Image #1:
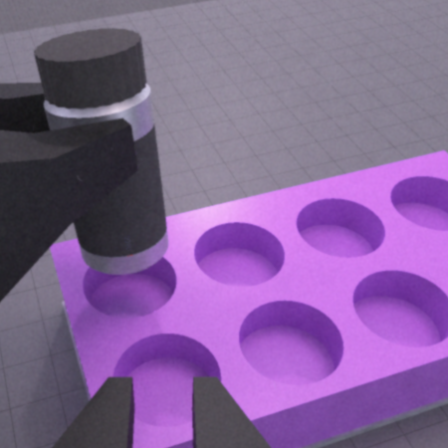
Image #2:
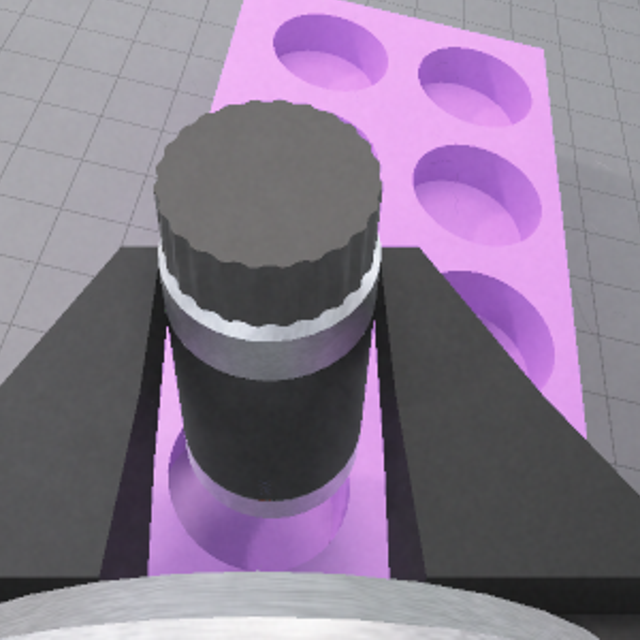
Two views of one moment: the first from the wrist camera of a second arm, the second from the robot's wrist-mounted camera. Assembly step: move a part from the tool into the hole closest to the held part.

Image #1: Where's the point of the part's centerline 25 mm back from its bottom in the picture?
(114, 187)
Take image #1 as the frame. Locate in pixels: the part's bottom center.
(126, 251)
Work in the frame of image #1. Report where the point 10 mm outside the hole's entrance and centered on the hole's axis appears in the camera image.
(127, 262)
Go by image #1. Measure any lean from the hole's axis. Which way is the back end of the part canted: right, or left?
It's canted left.
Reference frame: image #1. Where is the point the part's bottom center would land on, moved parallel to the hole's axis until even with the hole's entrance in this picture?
(129, 280)
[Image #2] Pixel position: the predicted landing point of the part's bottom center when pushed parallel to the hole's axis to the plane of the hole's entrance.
(258, 475)
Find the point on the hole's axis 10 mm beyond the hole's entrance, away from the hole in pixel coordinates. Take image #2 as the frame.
(269, 451)
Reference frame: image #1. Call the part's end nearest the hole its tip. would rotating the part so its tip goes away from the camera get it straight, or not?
yes
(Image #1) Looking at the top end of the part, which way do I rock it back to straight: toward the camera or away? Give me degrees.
Toward the camera, 10°
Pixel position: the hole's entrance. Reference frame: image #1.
(129, 281)
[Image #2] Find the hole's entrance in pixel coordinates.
(260, 475)
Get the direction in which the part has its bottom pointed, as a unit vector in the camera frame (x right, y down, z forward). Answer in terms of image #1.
[0.10, 0.75, 0.65]
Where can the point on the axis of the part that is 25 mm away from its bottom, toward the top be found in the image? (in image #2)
(271, 361)
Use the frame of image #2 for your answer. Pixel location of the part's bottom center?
(272, 437)
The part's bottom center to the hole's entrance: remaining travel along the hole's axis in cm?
1.52 cm
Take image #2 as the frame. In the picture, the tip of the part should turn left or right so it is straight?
left
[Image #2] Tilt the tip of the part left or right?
Left
